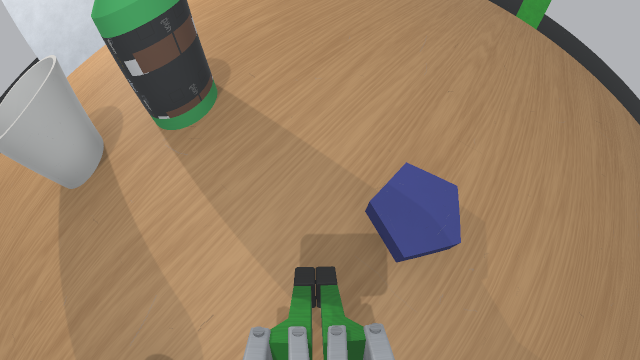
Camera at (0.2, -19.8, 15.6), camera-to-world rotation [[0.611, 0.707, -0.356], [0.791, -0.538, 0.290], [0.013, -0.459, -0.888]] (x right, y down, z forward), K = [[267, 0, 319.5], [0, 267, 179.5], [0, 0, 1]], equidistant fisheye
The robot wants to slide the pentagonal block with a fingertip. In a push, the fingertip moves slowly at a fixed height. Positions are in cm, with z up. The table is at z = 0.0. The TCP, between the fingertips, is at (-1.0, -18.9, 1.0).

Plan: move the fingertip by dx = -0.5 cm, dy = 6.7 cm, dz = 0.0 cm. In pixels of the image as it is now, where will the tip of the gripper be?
(397, 202)

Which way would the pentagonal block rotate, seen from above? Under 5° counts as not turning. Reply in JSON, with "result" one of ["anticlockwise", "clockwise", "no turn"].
{"result": "clockwise"}
